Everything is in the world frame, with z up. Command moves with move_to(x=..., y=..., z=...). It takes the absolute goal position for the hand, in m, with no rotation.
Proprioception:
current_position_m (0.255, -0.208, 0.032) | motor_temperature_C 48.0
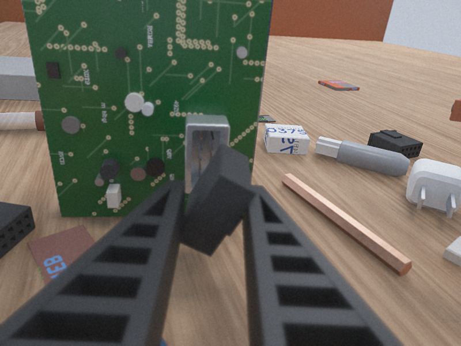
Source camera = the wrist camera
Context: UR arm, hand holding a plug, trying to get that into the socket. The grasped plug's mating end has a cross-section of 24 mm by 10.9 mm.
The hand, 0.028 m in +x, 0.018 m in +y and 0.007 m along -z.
move_to(x=0.283, y=-0.190, z=0.025)
